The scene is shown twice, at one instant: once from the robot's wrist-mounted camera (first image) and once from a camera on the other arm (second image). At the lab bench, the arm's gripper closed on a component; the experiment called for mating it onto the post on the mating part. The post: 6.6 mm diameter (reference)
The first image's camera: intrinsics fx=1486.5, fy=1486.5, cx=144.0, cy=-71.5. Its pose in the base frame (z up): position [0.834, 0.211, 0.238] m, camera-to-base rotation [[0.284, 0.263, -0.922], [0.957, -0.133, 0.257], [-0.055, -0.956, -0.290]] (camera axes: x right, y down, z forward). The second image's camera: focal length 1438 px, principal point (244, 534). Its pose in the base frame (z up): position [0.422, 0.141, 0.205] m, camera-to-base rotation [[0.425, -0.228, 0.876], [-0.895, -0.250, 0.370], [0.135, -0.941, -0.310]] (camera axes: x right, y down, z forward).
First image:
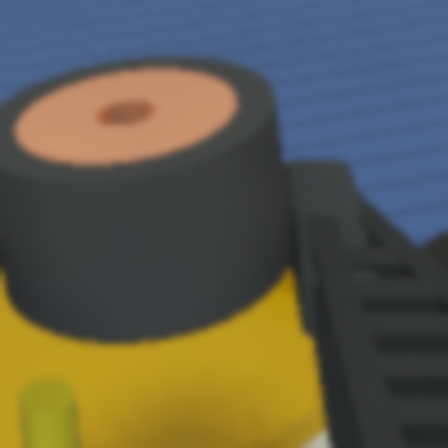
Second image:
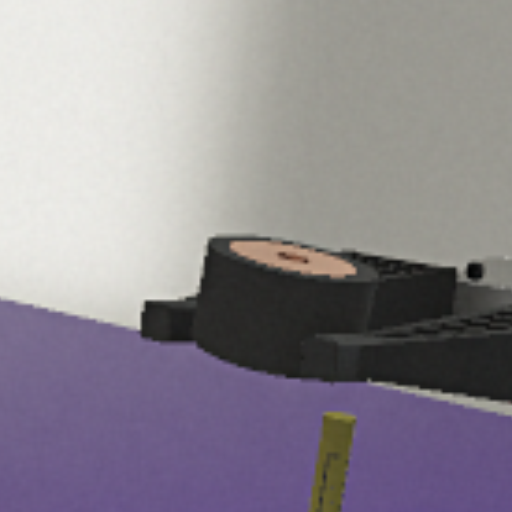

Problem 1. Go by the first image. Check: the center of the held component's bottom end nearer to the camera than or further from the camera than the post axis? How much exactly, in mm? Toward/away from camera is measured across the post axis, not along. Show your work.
The first image: bottom at (149, 267), post at (47, 394)
The second image: bottom at (273, 353), post at (340, 416)
Let g be the gap along the axis, d the offset away from the first image's camera, and s the offset to the right in the first image
s ≈ 12.8 mm
In the first image it looks 12.8 mm out along the axis: 0.83 g + 0.56 d - 0.02 s = 12.8
In the second image it looks 10.2 mm out along the axis: 0.97 g - 0.19 d + 0.12 s = 10.2
Solving: g = 10.5 mm, d = 7.8 mm
Final answer: 7.8 mm further

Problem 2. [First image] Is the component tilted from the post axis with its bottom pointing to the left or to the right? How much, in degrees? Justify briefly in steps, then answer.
Bottom at (149, 267)
10 mm back along its center line: (137, 189)
If it were straight, that would be at (144, 189)
The difference has a component of 7.2 px to the left
At about 8.71 px/mm, that's 7.2 / 8.71 = 0.8 mm
Its top leans asin(0.8 / 10) = 5° that way, so its bottom points to the right
Final answer: 5 deg right

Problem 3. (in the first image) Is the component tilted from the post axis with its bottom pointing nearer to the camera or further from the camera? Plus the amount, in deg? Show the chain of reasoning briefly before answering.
Bottom at (149, 267)
10 mm back along its center line: (137, 189)
If it were straight, that would be at (144, 189)
The difference has a component of 0.7 px further from the camera
At about 3.99 px/mm, that's 0.7 / 3.99 = 0.2 mm
Its top leans asin(0.2 / 10) = 1° that way, so its bottom points nearer to the camera
Final answer: 1 deg nearer

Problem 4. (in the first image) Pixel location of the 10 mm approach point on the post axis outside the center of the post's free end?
(40, 316)

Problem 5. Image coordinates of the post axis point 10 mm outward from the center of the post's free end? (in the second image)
(347, 367)

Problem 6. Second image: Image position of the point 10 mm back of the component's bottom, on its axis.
(283, 305)

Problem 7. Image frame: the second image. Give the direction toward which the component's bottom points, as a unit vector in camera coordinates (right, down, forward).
[-0.19, 0.91, 0.37]

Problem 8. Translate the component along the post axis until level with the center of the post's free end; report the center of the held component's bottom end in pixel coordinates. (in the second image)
(266, 404)

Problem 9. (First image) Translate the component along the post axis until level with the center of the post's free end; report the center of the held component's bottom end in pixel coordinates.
(154, 345)
